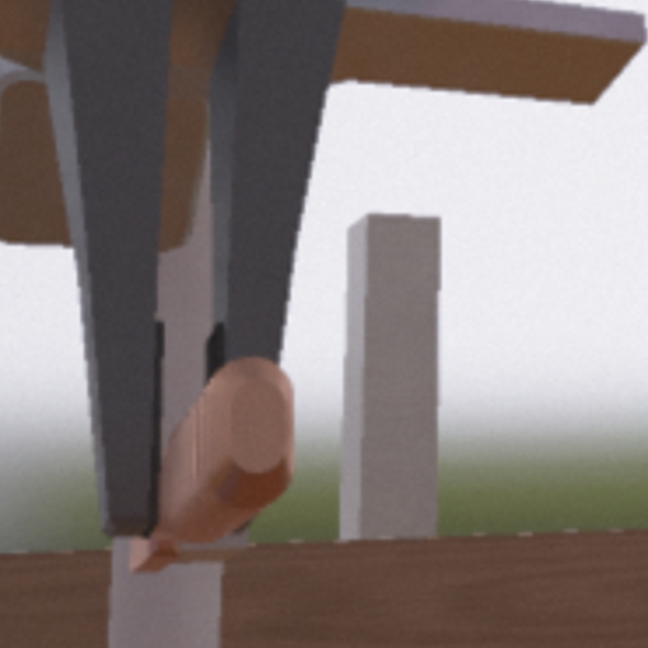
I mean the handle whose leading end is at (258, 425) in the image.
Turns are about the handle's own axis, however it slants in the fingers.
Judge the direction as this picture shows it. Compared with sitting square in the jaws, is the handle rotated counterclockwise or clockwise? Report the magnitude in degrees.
0 degrees

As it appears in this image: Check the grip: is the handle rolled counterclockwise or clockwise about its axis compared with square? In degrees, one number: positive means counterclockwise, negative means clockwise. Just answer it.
0
